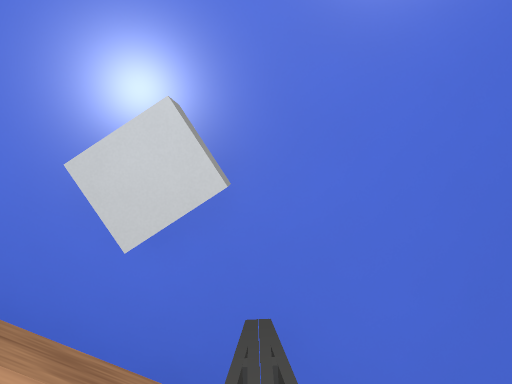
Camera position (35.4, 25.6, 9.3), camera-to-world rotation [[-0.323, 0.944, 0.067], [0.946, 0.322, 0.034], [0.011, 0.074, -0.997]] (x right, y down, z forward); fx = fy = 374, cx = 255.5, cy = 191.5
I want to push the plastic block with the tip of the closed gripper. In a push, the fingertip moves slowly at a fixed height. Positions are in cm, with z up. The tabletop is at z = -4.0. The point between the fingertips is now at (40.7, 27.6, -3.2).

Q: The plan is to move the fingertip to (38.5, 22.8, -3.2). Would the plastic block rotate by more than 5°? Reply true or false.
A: true

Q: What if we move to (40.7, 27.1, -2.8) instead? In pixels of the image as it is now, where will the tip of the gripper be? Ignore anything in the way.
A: (244, 329)
